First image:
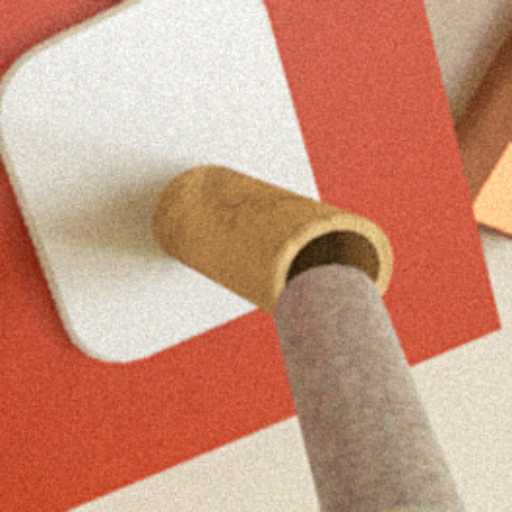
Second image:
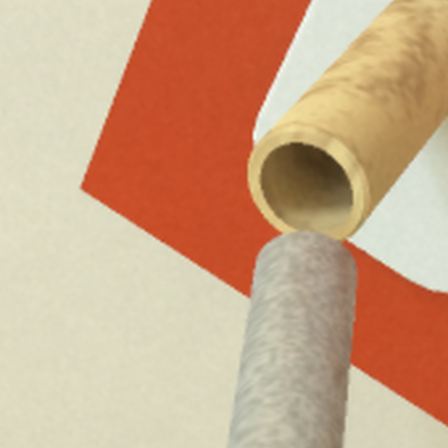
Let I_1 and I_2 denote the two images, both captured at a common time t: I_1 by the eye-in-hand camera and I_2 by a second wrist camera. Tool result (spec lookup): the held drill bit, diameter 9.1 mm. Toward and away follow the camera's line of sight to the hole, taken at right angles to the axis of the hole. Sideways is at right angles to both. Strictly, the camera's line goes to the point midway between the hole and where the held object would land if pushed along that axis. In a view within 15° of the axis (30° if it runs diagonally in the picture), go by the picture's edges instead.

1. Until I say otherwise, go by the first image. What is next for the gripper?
Tilt the held drill bit's tail end 17 degrees toward the top of the picture and 11 degrees to the far side, pivoting on its leading end. Shift the held drill bit 2.8 mm toward the top of the picture and 3.6 mm to the far side. Then push it straight in.
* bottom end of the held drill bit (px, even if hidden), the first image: (325, 305)
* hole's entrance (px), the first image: (332, 275)
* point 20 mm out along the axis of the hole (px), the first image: (442, 327)
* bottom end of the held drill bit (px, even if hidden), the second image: (306, 266)
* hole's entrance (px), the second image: (306, 188)
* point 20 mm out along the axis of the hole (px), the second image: (211, 298)
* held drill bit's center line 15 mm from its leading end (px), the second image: (293, 377)
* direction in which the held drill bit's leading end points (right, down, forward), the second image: [0.09, -0.69, 0.71]
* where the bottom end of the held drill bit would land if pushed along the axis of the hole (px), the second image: (341, 222)
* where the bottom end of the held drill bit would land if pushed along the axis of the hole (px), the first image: (286, 285)
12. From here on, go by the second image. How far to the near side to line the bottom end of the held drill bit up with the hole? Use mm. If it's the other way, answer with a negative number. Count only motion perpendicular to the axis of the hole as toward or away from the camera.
0.3
